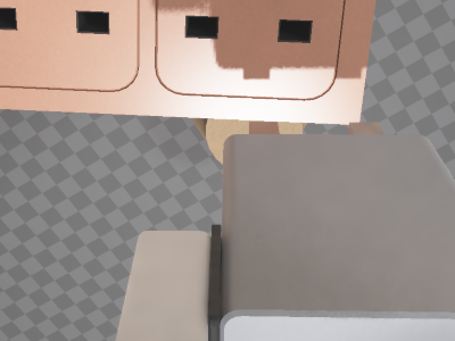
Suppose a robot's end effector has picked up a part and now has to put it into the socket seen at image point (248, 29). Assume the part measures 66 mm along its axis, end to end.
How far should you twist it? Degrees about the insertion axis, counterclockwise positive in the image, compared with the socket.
-3
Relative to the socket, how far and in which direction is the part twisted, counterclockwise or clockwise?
It's twisted 3° counterclockwise.
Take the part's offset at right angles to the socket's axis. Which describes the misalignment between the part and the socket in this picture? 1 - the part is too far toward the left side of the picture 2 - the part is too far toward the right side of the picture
2
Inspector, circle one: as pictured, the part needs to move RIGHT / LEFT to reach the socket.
Left
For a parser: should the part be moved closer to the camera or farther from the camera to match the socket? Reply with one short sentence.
It should be moved closer to the camera.
